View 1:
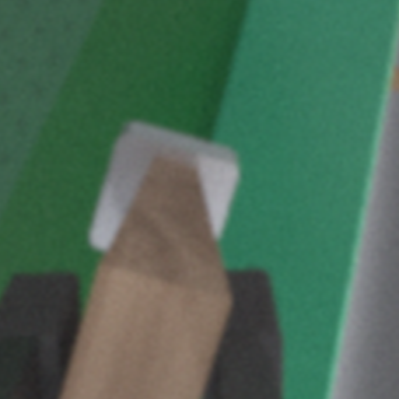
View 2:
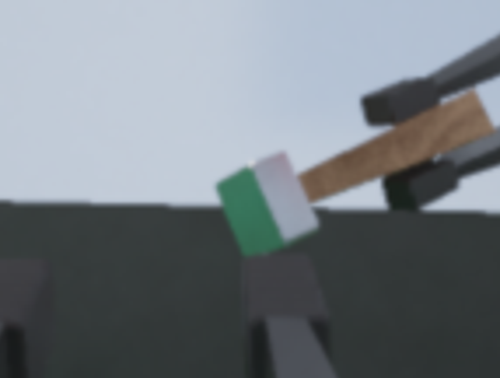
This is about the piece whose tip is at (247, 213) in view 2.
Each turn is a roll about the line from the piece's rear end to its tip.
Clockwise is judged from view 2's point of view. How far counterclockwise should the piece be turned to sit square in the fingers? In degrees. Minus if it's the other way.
-17.3
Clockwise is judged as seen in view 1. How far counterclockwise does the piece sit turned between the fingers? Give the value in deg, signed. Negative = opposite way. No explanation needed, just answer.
-17.3
